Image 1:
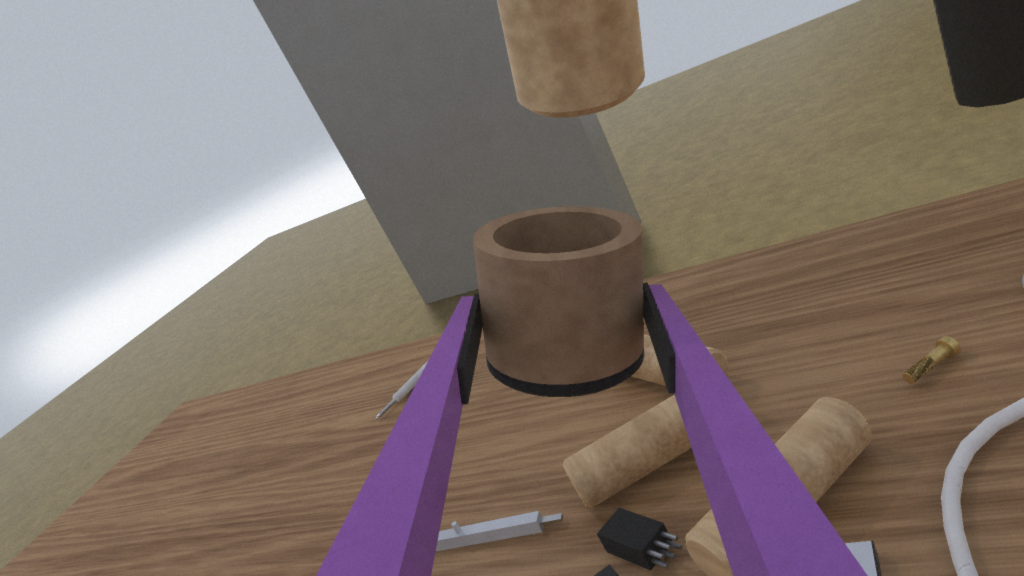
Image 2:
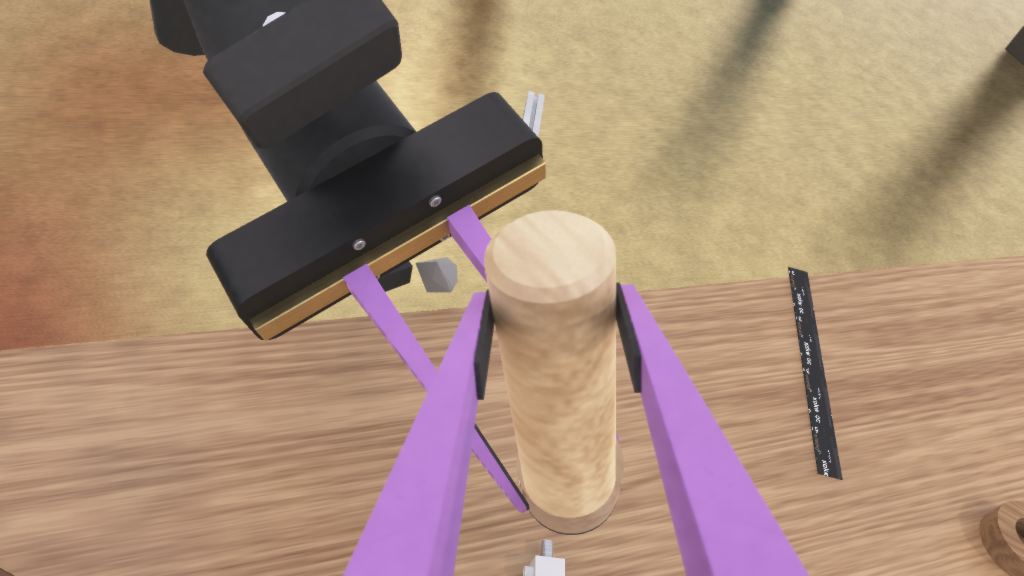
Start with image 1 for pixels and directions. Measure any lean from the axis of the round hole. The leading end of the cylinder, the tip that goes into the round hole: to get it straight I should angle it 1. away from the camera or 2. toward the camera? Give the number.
2

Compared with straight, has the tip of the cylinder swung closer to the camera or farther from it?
farther

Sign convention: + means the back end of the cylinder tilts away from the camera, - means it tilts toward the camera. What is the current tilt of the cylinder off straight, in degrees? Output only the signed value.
-13

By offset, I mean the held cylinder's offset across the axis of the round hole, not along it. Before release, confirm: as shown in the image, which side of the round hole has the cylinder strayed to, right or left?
Right

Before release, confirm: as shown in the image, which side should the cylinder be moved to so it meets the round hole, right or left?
Left

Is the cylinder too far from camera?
Yes

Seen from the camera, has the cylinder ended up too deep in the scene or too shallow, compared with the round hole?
Too deep

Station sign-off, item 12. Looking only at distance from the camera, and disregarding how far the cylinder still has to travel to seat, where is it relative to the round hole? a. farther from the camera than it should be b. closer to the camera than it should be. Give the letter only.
a

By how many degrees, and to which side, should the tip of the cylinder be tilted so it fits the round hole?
6° to the left

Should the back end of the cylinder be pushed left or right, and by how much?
Right, 6°

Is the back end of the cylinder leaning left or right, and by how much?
Left, 6°
